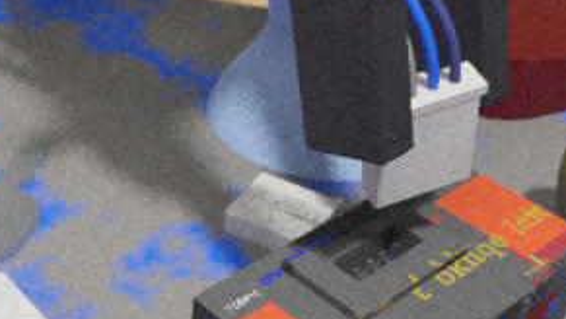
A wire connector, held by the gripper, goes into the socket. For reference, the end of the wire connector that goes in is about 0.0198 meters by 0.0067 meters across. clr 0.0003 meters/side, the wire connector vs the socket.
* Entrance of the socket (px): (378,251)
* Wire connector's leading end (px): (415,182)
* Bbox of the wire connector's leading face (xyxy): [360, 156, 470, 210]
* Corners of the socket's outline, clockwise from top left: (330,262), (396,222), (424,240), (358,282)
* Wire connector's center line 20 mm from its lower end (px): (421,102)
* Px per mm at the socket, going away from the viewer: 3.1
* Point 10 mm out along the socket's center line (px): (387,211)
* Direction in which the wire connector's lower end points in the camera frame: [0.14, 0.63, 0.76]
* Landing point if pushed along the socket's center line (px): (399,243)
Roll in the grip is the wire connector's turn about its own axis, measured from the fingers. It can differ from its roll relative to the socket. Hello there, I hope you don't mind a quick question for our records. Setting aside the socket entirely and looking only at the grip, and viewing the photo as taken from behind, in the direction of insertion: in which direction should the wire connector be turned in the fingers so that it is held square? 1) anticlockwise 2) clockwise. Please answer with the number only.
1
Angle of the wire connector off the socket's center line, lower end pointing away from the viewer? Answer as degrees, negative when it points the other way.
12
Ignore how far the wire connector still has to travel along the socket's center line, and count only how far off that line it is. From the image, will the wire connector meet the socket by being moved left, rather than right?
Yes
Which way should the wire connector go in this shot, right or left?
It should go left.
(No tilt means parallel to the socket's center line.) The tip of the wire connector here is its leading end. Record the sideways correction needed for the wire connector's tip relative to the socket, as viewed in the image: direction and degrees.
Left, 7°
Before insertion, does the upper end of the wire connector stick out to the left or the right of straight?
left
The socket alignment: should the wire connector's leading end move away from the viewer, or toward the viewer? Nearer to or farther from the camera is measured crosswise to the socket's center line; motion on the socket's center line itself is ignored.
Toward
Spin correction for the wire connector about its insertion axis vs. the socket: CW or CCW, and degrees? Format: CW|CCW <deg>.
CCW 24
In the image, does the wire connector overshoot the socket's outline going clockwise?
Yes.
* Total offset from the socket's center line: 5.6 mm
